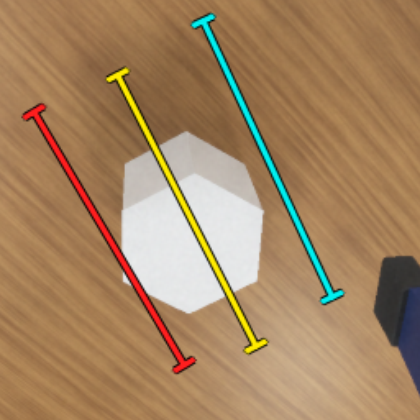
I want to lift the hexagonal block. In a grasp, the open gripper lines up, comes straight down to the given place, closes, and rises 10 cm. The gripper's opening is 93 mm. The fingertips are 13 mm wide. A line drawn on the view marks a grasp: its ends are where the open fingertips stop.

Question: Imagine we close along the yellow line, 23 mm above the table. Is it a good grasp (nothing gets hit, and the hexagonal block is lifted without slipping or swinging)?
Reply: Yes
